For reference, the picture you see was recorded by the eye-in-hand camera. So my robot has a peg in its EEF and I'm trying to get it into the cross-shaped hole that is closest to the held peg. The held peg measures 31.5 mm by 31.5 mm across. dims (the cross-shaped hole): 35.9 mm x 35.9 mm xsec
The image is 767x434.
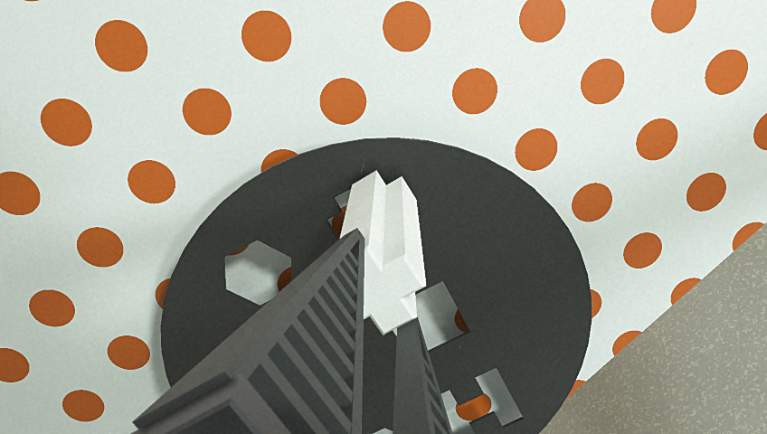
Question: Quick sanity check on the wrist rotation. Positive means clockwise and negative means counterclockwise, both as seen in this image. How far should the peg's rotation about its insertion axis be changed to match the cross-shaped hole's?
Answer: 4.4°

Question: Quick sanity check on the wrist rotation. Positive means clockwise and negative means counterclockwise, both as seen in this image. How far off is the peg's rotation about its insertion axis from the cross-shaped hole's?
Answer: -4.4°

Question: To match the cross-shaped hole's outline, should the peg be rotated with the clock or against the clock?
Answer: with

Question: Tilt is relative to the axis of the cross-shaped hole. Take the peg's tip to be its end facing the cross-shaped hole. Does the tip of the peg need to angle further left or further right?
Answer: Further left

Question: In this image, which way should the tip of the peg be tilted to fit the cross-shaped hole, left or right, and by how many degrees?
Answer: Left, 6.0 degrees

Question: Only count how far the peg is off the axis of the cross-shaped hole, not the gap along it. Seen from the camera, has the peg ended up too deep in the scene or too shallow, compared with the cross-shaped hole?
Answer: Too shallow

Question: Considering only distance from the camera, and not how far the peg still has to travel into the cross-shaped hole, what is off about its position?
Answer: It is too close to the camera

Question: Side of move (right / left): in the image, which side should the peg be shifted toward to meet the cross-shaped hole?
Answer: Left

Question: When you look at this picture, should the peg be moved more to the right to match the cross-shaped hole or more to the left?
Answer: left

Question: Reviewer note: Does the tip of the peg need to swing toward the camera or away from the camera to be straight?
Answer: The tip needs to swing 3.7° toward the camera.

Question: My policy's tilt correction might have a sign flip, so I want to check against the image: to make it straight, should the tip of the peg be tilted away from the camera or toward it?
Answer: The tip should be tilted toward the camera.
